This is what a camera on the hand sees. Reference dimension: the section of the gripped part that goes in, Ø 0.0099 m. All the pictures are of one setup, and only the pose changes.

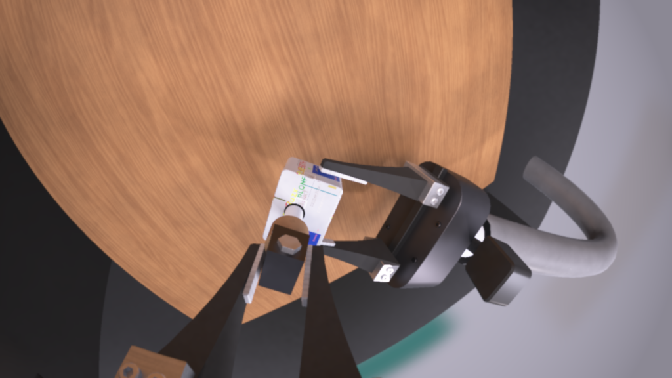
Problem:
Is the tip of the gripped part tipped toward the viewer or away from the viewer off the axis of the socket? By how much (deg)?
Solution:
0°

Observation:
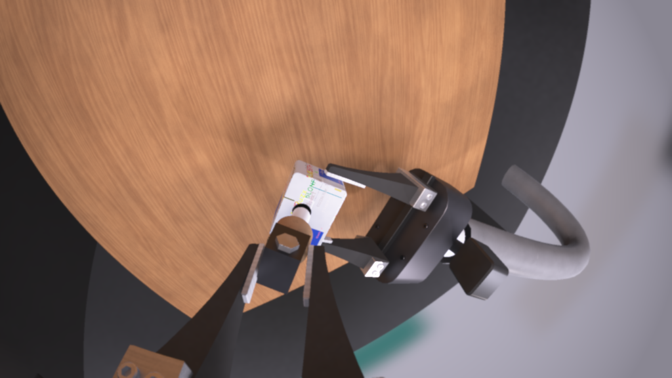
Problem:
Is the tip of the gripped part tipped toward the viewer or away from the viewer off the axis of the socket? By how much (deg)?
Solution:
2° away
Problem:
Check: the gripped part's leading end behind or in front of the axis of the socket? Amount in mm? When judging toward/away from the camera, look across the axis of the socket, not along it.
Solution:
5 mm in front

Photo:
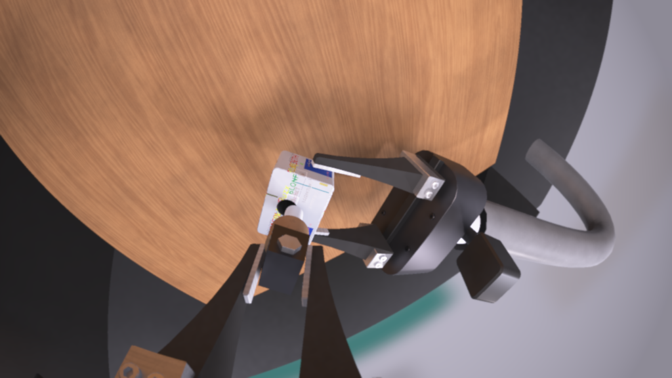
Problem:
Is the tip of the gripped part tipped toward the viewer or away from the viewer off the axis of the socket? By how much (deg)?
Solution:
7° away

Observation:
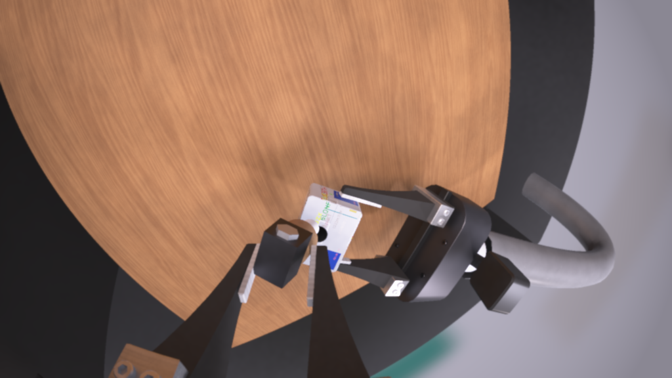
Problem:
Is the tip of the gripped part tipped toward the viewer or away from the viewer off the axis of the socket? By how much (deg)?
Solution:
10° away
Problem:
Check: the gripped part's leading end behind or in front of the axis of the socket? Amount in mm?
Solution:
9 mm in front

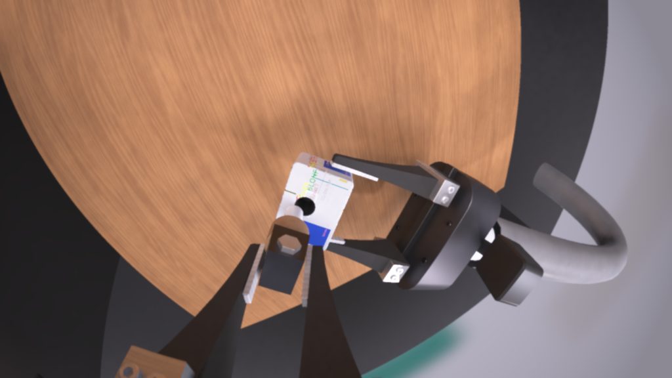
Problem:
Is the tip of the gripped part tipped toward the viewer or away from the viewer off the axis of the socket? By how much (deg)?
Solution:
1° toward
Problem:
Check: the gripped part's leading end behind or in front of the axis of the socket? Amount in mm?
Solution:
5 mm behind

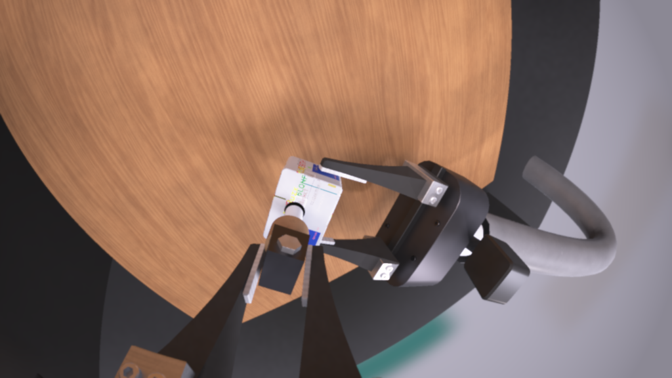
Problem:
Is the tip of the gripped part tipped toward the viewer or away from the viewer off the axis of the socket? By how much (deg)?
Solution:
0°
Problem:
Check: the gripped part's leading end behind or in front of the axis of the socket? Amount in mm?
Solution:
0 mm

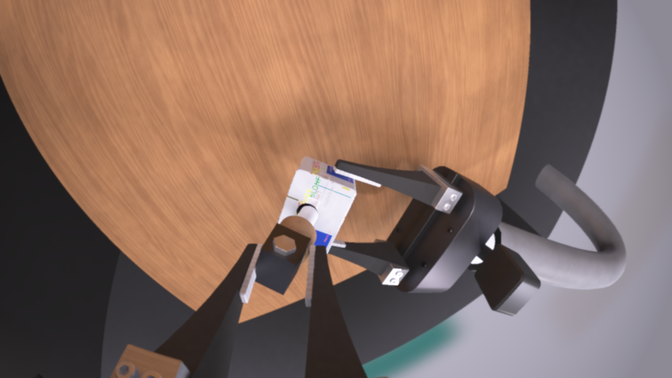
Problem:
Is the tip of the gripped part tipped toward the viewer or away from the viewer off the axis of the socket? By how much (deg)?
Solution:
3° toward
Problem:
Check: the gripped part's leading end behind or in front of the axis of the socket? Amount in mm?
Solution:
0 mm

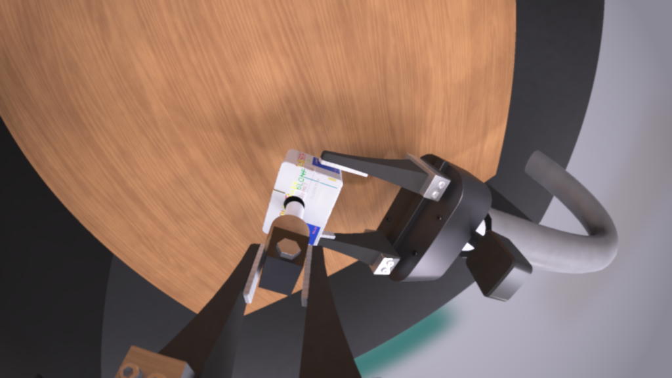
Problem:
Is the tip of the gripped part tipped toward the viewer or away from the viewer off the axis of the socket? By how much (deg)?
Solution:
3° toward
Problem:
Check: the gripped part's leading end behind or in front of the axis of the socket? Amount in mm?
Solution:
1 mm behind
